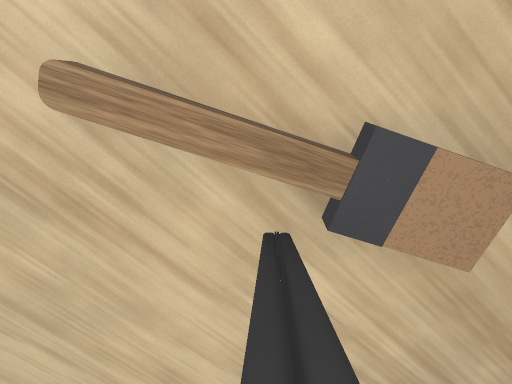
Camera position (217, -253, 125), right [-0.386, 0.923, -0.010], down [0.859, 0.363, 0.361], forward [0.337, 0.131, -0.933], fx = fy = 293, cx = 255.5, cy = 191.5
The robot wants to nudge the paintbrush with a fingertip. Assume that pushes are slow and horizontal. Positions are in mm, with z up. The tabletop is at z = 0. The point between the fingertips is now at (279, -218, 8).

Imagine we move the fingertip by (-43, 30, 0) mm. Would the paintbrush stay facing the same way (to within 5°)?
No.

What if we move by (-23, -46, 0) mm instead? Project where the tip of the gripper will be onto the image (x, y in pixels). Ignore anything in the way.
(197, 159)

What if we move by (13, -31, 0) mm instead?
(203, 241)

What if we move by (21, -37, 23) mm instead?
(171, 282)
